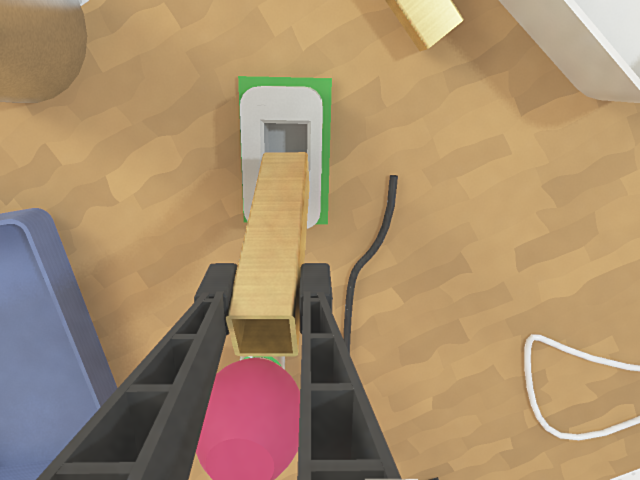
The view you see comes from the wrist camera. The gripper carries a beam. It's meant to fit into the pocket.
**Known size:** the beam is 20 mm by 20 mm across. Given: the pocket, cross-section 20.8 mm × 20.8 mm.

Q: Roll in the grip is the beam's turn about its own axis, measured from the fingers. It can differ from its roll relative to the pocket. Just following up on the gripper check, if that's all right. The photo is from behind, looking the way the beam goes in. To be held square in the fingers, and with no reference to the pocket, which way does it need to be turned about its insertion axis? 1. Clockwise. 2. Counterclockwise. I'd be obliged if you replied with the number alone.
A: 1

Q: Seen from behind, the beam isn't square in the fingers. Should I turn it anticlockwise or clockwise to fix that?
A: clockwise

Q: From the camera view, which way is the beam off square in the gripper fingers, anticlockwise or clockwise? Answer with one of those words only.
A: anticlockwise

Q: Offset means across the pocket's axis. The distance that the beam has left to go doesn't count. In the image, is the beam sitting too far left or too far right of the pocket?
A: Right

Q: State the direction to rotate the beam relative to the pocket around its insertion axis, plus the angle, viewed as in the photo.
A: clockwise, 2.4°

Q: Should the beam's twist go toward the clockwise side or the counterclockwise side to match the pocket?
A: clockwise

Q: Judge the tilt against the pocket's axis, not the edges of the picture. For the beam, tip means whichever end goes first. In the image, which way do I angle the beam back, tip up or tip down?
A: Tip down

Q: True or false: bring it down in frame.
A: False

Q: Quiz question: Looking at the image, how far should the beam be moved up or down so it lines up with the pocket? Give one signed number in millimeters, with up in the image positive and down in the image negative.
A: +9 mm
